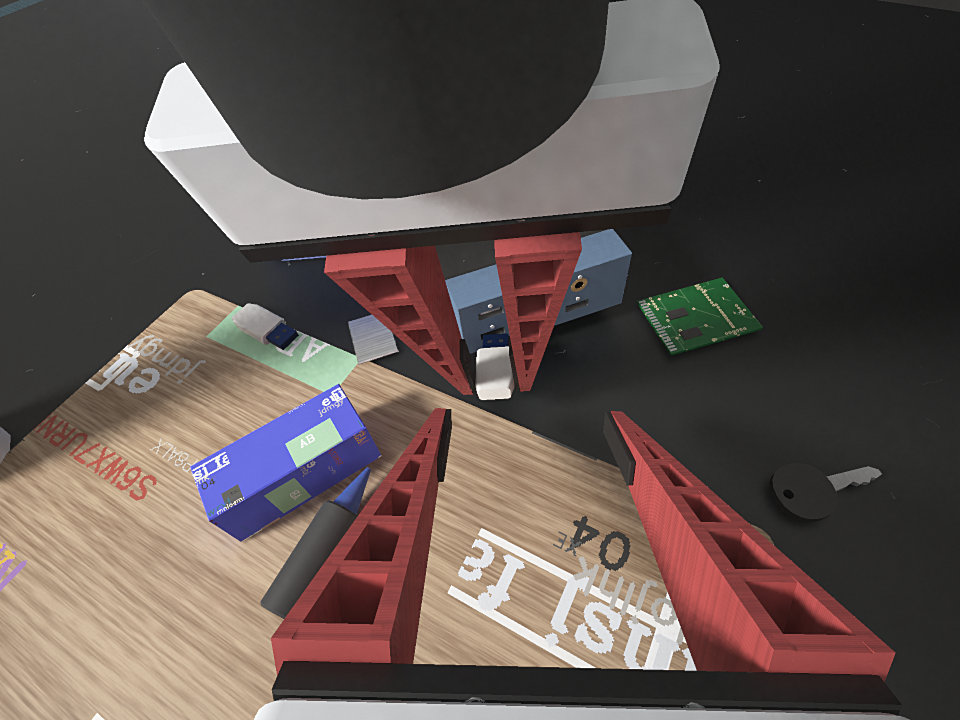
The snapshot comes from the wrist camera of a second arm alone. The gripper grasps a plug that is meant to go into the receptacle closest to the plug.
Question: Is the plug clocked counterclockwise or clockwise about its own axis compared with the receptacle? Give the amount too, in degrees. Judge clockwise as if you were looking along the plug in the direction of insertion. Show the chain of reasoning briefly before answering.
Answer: Across its tip, its midline runs from [483, 338] to [508, 336]
Matched to the receptacle, that would run from [483, 338] to [508, 336]
So it's rolled about 0°
So: 0°
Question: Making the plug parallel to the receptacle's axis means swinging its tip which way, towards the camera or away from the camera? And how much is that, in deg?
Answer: Towards, 19°
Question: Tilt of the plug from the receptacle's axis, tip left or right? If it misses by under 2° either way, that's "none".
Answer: Right
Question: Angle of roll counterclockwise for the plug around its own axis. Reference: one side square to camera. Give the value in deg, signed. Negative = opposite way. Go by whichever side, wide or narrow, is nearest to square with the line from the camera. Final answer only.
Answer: 7
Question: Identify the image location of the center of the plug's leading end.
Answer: [496, 337]
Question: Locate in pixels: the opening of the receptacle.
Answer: [492, 333]
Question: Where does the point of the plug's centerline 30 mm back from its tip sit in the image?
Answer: [494, 379]
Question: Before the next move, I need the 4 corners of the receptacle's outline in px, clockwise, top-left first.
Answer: [480, 334], [504, 326], [505, 332], [481, 340]
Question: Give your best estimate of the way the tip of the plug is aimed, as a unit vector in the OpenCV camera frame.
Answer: [0.04, -0.64, 0.77]
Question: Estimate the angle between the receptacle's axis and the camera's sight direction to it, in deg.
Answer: 53°
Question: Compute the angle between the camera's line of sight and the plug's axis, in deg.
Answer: 37°
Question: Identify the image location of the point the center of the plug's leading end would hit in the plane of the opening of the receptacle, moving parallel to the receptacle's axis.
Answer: [494, 333]
